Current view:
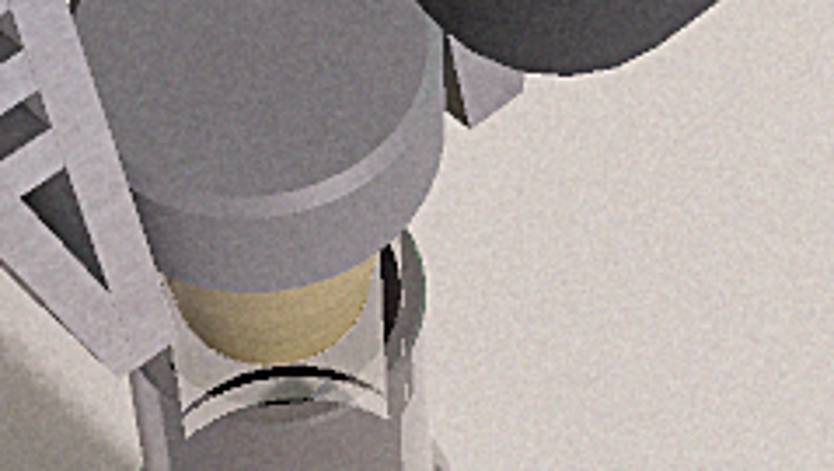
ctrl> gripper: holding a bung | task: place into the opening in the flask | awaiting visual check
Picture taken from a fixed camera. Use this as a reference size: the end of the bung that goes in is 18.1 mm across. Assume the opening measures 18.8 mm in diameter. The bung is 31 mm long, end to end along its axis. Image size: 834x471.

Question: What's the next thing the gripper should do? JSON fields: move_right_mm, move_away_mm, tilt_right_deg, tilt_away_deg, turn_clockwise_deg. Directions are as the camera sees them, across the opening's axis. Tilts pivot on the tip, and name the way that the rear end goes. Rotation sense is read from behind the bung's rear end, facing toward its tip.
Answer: {"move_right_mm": -0.1, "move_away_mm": 0.1, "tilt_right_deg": 0, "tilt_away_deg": 0, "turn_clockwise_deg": 0}
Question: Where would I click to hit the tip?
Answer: (271,280)
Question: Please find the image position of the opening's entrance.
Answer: (271,290)
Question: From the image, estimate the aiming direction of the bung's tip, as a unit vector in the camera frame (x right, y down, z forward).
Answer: [0.00, 0.55, 0.83]
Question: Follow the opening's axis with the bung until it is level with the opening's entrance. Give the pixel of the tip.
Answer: (272,291)
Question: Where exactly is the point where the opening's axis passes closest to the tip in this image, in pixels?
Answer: (270,279)
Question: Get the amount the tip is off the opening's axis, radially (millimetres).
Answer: 0.1
